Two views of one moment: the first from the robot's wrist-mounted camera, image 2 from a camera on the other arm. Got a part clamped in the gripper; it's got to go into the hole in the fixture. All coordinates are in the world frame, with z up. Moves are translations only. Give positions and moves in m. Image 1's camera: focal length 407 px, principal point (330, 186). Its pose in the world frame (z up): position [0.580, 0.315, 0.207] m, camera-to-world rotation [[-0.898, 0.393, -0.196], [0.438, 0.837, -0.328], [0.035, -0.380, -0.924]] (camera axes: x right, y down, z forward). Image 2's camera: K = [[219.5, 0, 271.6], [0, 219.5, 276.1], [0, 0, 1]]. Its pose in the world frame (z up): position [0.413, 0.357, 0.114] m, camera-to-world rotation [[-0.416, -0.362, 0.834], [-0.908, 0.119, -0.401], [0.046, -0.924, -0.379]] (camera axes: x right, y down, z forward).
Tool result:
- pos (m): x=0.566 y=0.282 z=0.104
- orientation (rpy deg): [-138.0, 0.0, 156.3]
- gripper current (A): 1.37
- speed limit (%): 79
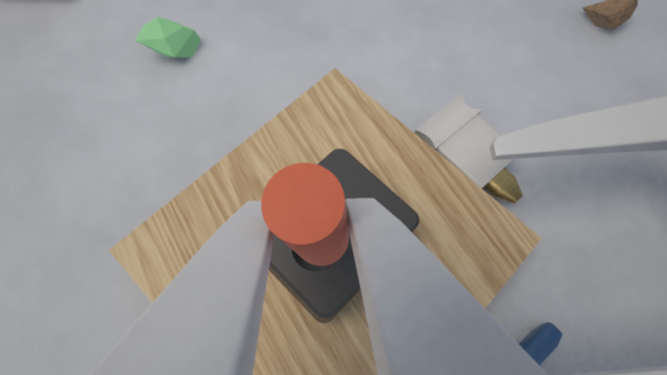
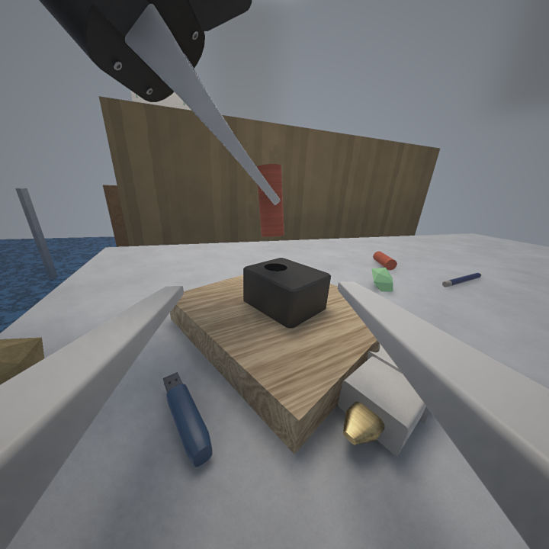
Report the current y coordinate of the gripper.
0.282
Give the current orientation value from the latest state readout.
[-138.0, 0.0, 156.3]
